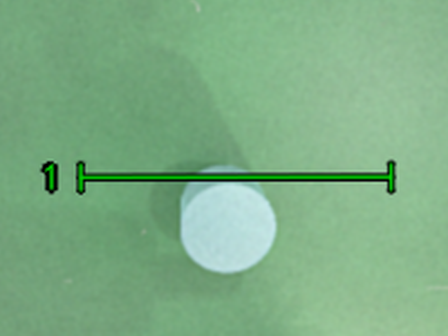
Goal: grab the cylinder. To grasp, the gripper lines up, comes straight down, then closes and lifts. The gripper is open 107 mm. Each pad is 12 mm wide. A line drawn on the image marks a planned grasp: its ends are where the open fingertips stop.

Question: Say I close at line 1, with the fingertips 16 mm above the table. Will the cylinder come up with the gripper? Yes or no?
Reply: No
